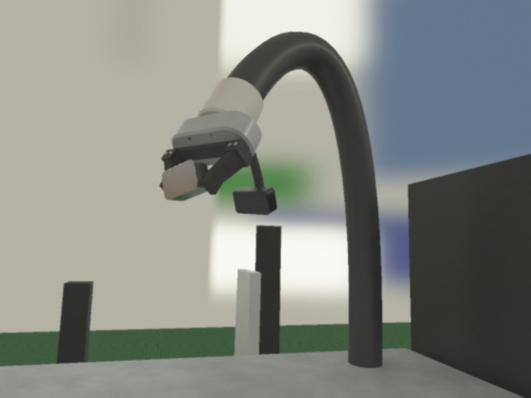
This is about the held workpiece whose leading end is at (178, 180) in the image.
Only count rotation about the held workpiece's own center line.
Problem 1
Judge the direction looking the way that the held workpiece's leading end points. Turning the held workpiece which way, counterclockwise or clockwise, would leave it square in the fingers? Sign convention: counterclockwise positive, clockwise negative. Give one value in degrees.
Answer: 14.7

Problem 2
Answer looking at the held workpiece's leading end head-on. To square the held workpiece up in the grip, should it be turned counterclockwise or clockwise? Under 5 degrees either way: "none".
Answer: Clockwise
